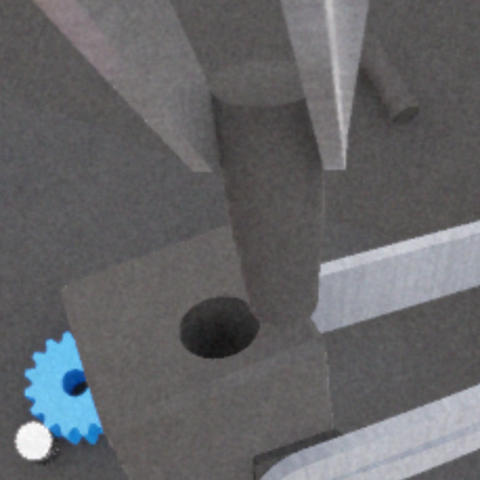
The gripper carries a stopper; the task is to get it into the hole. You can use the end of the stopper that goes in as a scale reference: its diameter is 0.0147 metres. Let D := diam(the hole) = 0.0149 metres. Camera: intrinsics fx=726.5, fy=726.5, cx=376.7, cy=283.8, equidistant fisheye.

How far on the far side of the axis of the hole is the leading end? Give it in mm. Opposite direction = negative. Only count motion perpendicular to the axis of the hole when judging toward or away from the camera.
-7.3

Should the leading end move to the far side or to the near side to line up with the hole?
Far side

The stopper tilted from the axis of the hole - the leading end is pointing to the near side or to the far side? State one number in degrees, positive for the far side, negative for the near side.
-6

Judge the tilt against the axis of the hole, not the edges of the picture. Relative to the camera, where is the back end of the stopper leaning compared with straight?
Away from the camera

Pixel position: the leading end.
(283, 302)

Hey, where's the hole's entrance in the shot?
(219, 326)

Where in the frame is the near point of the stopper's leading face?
(289, 325)

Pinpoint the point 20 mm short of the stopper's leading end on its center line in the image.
(275, 199)

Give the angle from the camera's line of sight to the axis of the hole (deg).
42

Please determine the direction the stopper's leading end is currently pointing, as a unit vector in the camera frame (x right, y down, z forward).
[-0.02, 0.77, 0.63]

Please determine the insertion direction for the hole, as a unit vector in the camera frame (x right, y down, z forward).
[0.00, 0.69, 0.72]

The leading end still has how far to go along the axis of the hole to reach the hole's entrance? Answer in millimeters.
10.9 mm

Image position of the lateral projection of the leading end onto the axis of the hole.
(208, 284)

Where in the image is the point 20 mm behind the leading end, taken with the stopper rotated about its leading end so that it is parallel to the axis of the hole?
(271, 208)

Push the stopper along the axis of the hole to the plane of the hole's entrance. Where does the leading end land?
(289, 344)
